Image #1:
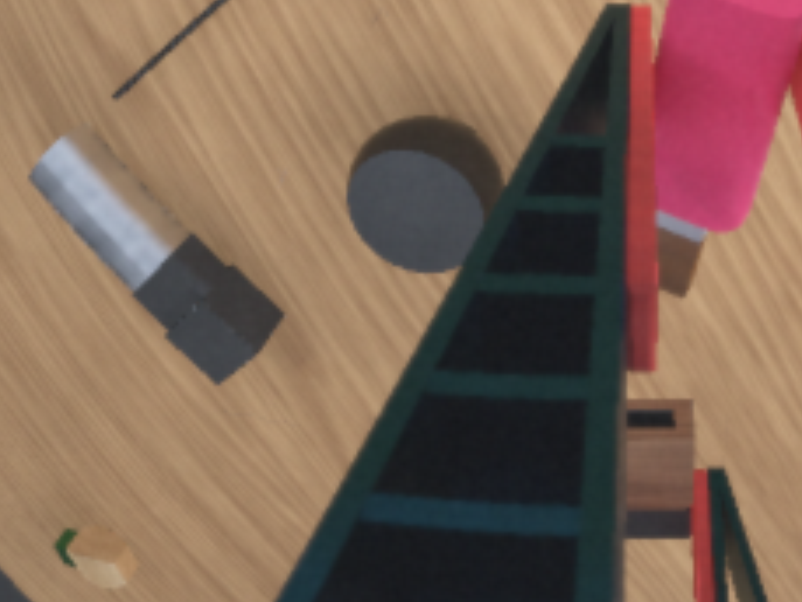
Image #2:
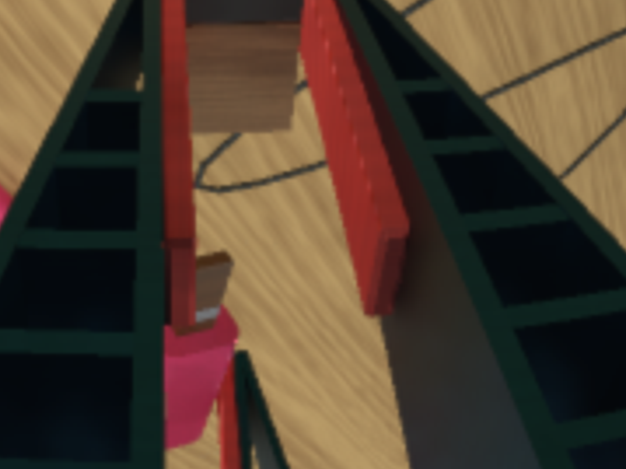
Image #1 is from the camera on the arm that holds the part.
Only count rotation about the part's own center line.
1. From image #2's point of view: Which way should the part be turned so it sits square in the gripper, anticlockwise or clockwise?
clockwise
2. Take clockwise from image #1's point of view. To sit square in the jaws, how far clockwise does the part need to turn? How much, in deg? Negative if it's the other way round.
-24
